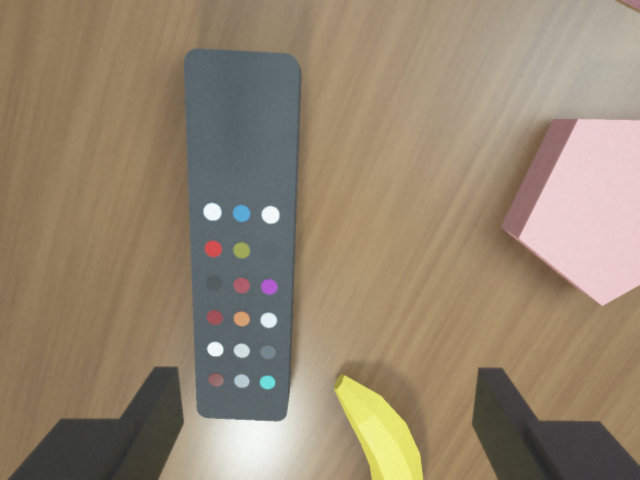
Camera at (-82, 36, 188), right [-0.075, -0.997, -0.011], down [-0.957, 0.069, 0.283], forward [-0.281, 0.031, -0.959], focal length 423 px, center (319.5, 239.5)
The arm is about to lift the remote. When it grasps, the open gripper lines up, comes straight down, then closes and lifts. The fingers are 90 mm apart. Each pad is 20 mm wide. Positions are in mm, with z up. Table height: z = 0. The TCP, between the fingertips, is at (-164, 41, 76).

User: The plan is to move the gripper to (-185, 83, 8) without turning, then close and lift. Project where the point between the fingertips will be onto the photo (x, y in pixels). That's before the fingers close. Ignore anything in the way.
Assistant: (242, 347)

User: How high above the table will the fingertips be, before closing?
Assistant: 8 mm

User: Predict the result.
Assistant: It's held firmly, and lifts cleanly.
